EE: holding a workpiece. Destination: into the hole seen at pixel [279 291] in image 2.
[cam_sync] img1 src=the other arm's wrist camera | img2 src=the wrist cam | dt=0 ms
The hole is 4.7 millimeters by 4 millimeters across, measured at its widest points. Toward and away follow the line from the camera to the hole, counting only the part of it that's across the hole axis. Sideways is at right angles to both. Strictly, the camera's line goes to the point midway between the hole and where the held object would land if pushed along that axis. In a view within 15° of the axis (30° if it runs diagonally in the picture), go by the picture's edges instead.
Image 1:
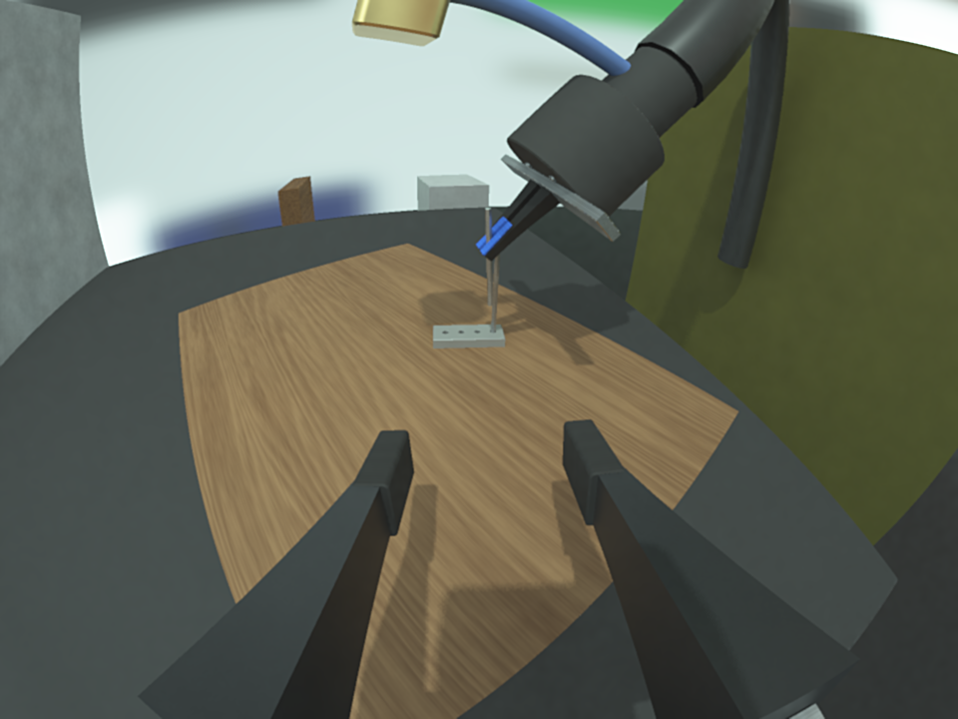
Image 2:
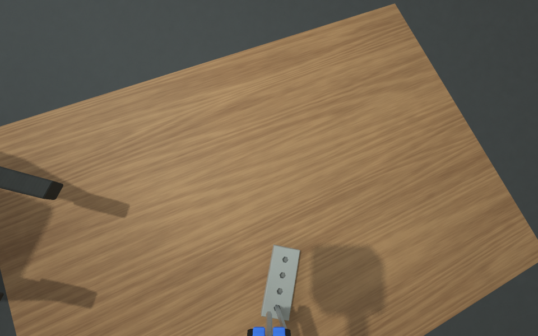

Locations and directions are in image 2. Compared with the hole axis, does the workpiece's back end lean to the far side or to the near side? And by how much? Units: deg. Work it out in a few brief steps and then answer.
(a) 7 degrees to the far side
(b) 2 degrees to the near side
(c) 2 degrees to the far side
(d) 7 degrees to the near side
If it were straight, the workpiece would be seen about 22° from end-on
It's seen about 15° from end-on
Its back end leans 22 - 15 = 7° to the near side, so its leading end points to the far side
So: d

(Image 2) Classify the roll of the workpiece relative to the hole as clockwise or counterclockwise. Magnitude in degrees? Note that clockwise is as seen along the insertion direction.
Unclear from this view: probably between 3 degrees counterclockwise and 50 degrees counterclockwise. I'd look again from closer, or from another side.

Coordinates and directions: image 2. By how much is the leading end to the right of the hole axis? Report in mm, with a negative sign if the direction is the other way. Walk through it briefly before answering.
Leading end at (268, 314), hole at (279, 291)
Gap along the axis ≈ 26.1 mm
Pushed straight in, it lands at (265, 299)
Its miss has a component of 16.4 px left
Scale that way ≈ 1.37 px/mm
Offset = 16.4 / 1.37 = 12.0 mm
So: -12.0

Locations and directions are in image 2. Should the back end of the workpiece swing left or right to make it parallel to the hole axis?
Right
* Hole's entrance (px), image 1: (477, 331)
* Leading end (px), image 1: (490, 304)
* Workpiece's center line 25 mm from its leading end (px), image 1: (489, 271)
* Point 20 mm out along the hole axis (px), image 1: (478, 306)
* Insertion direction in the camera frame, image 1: [-0.03, 0.83, 0.56]
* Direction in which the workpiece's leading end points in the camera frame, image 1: [0.03, 0.75, 0.66]
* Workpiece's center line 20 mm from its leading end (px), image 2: (268, 325)
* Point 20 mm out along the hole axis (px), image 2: (284, 301)
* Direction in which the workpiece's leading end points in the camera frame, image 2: [0.00, 0.30, 0.96]
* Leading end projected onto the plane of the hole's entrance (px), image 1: (488, 338)

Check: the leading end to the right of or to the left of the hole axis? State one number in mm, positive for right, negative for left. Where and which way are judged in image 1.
8.2
